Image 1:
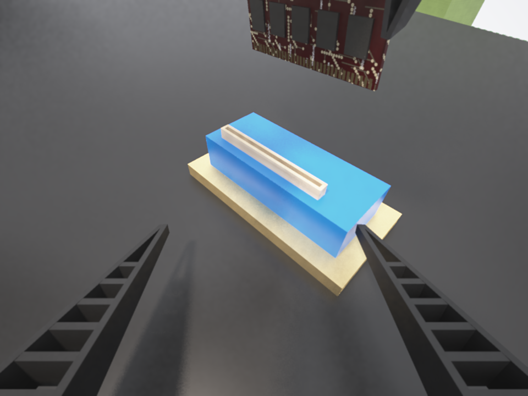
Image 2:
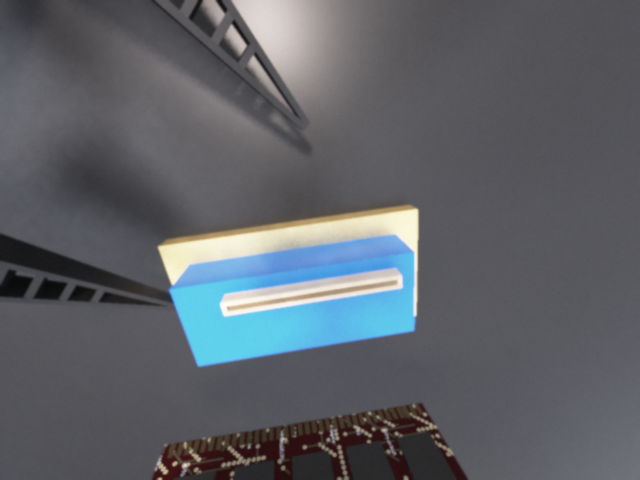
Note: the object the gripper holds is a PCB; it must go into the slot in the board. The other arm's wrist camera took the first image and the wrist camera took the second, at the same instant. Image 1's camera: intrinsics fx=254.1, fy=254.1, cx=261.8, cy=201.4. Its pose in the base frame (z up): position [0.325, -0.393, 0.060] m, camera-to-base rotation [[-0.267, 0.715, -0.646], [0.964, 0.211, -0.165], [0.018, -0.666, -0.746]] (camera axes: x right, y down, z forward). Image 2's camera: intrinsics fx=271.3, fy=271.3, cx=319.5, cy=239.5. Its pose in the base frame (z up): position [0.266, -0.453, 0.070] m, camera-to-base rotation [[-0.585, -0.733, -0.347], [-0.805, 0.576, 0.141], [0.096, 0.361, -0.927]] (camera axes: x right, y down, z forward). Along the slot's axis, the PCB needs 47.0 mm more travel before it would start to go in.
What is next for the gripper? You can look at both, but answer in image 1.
Tilt the PCB's tail end 6° right, pivoting on its leading end. Twist it 6° counterclockwise, as seen from its tail end. Shift the PCB 1.4 cm left and 0.4 cm closer to the camera. Then push it straight in.
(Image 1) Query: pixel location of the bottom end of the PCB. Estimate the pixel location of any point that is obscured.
[303, 66]
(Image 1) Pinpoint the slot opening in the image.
[268, 153]
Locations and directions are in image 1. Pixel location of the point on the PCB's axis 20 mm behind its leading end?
[305, 12]
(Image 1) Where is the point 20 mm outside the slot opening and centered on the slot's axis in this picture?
[269, 122]
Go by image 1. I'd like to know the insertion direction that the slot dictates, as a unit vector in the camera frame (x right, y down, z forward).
[-0.02, 0.67, 0.75]
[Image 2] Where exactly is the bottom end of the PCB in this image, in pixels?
[302, 423]
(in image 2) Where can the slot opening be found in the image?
[313, 295]
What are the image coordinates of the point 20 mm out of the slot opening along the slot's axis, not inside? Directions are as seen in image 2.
[317, 325]
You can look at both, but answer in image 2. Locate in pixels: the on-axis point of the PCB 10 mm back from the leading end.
[305, 459]
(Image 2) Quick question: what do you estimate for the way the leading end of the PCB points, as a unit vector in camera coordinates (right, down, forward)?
[-0.16, -0.27, 0.95]
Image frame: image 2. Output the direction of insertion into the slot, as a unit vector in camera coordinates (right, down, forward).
[-0.10, -0.36, 0.93]
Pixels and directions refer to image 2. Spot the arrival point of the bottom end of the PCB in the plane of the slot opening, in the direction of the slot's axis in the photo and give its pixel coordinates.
[298, 321]
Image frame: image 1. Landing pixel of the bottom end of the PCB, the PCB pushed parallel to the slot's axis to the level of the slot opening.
[292, 150]
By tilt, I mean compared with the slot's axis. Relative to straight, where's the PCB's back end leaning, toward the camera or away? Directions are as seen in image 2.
It's leaning toward the camera.
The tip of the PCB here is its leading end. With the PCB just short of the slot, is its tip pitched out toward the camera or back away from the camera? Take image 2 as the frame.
Back away from the camera
